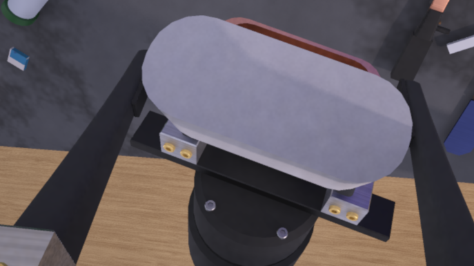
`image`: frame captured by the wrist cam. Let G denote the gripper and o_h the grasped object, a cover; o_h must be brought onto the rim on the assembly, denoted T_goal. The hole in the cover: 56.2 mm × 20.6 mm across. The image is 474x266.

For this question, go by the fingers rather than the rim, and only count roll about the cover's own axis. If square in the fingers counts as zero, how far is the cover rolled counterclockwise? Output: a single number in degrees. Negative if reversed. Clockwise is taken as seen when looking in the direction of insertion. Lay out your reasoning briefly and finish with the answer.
Across its leading end, its midline runs from (172, 82) to (378, 158)
Square in the fingers, that would run from (163, 107) to (382, 132)
So it's rolled about 14° clockwise
So: -14
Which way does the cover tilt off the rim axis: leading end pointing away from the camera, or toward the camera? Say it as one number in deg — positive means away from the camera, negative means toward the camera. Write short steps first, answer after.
Leading end at (274, 120)
20 mm back along its center line: (276, 100)
If it were straight, that would be at (276, 100)
The difference has a component of 0.0 px away from the camera
At about 4.28 px/mm, that's 0.0 / 4.28 = 0.0 mm
Its back end leans asin(0.0 / 20) = 0° that way
So: 0
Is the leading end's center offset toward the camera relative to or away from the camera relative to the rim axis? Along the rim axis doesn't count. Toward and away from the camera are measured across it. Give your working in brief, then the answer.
Leading end at (274, 120), rim at (294, 66)
Gap along the axis ≈ 8.7 mm
Pushed straight on, it lands at (273, 126)
Its miss has a component of 63.3 px toward the camera
Scale that way ≈ 3.22 px/mm
Offset = 63.3 / 3.22 = 19.7 mm
So: Toward
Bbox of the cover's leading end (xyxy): [166, 55, 381, 190]
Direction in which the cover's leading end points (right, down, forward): [-0.05, 0.29, 0.96]
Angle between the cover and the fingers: 62°
